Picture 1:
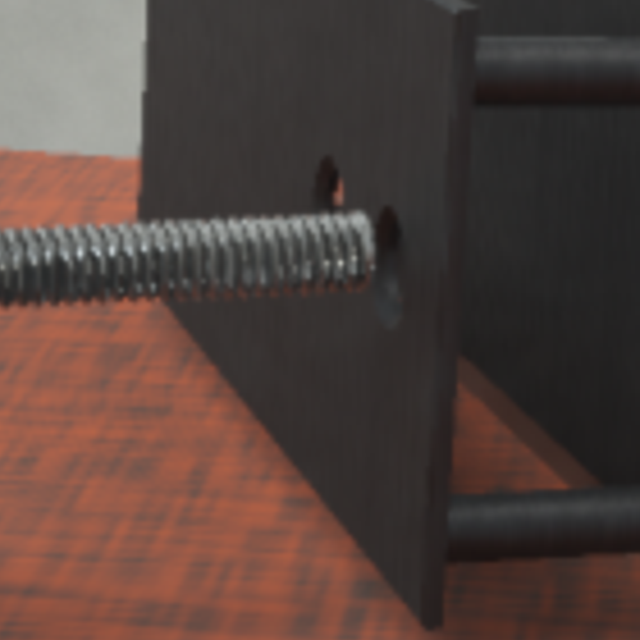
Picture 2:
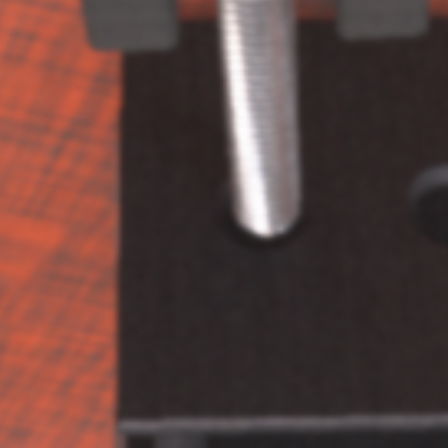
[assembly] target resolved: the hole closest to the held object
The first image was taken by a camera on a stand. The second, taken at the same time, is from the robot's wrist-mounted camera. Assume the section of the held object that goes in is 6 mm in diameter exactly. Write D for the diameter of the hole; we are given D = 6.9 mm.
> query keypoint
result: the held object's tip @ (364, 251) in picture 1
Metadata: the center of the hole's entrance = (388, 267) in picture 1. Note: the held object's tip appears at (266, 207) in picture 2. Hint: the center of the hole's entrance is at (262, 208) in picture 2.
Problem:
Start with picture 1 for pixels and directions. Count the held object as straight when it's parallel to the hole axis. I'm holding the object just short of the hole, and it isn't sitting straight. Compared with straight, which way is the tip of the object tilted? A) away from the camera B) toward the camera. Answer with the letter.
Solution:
A

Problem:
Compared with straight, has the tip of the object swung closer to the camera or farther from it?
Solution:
farther
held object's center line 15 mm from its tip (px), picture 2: (261, 106)
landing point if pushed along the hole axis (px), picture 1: (387, 251)
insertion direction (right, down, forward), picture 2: [-0.02, 0.60, 0.80]

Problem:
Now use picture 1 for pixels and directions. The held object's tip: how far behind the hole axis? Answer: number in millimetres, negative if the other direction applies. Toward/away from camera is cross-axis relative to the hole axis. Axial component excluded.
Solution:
0
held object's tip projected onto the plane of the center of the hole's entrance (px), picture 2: (266, 219)

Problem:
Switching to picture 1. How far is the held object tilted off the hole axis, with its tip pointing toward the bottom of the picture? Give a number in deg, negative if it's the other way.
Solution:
-1
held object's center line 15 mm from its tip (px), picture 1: (167, 260)
